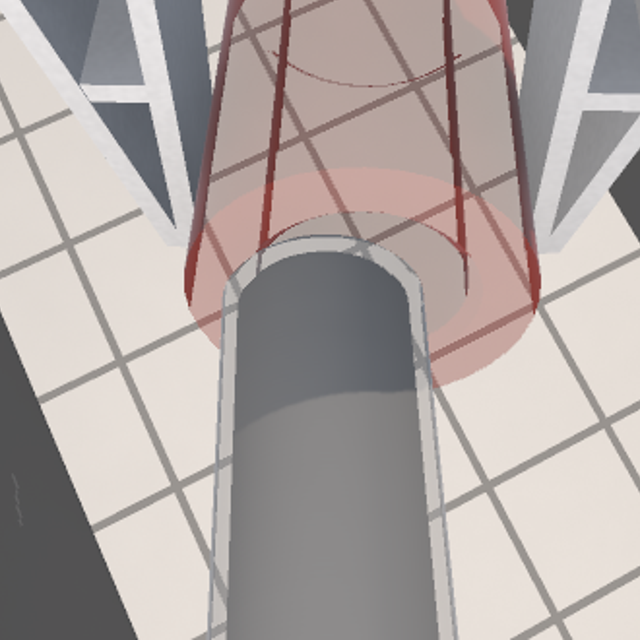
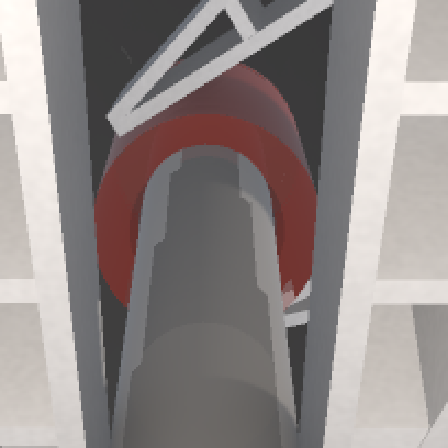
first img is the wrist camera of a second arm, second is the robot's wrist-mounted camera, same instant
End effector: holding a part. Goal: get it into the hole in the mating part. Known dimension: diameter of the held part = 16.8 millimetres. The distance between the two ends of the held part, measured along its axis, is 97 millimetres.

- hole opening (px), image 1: (361, 294)
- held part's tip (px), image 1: (322, 292)
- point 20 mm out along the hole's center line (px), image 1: (358, 504)
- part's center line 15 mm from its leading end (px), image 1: (327, 451)
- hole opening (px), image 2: (206, 232)
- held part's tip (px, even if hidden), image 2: (207, 206)
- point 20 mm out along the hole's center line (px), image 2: (206, 277)
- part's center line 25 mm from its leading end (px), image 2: (206, 277)
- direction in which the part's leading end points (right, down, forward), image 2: [0.01, -0.54, 0.84]
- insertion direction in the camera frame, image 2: [0.01, -0.47, 0.88]
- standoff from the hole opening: 1.5 mm
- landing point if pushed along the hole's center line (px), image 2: (207, 203)
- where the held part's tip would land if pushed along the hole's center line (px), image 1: (323, 278)
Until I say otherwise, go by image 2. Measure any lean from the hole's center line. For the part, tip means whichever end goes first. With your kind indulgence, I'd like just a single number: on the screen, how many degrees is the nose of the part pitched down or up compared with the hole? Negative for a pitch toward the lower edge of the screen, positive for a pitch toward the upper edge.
+4.2°
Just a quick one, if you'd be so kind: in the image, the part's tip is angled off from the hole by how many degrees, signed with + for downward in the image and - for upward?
-4.2°
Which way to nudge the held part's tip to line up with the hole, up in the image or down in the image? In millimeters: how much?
3.9 mm down
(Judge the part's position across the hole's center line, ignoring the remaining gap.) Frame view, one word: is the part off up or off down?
up
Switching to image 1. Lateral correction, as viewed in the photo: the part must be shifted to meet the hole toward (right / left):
Right
